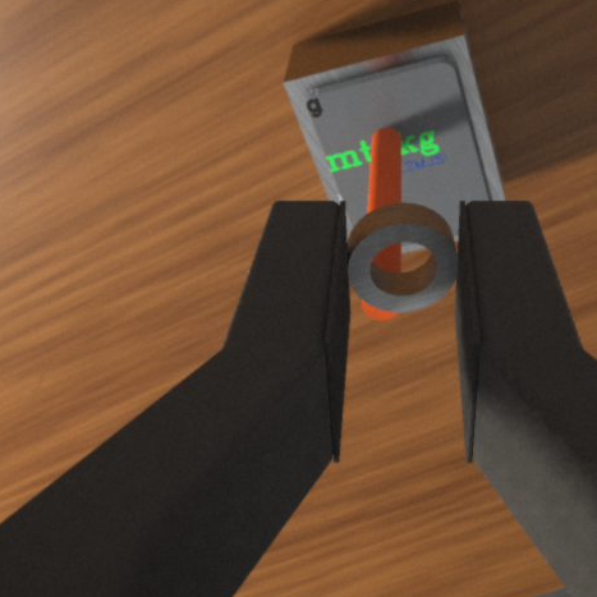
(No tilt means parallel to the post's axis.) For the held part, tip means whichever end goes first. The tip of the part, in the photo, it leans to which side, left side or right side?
left

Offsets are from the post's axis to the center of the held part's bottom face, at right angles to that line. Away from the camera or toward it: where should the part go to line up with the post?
Away from it

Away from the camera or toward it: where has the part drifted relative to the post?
Toward it

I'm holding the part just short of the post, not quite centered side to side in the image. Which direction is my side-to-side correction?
Leftward.

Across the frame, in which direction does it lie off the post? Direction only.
right

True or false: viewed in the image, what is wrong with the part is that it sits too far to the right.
True
